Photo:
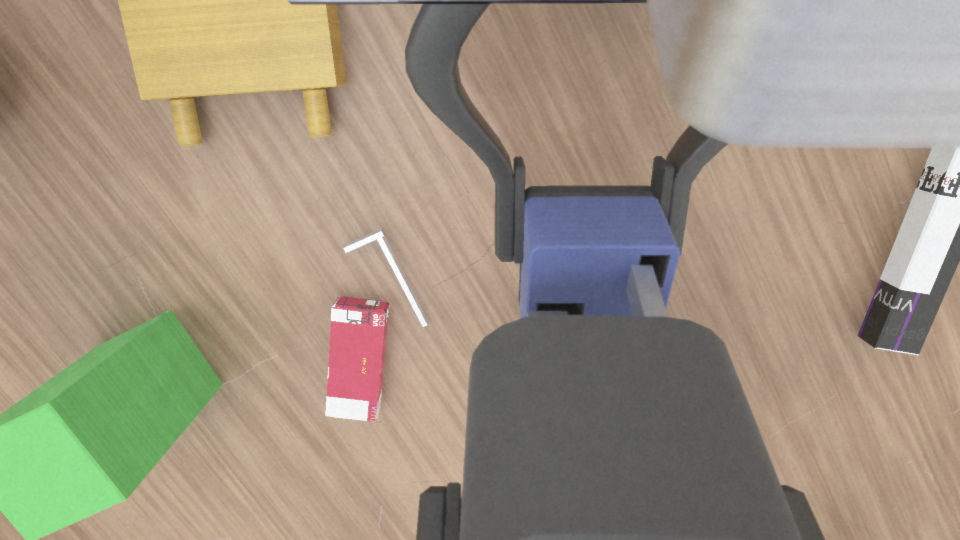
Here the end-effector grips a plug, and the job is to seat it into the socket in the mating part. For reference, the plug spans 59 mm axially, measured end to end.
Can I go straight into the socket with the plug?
Not yet. Shift the plug 2.7 mm right. Then slide it straight in.
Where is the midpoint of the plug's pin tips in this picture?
(583, 317)
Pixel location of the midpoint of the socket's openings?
(596, 313)
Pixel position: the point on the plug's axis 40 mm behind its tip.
(609, 495)
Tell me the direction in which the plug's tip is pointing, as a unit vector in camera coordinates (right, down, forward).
[0.03, -0.62, 0.78]
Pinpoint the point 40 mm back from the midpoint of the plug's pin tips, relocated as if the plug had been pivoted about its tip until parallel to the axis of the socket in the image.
(618, 494)
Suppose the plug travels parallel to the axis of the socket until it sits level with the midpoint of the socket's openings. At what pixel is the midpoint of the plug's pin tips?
(583, 315)
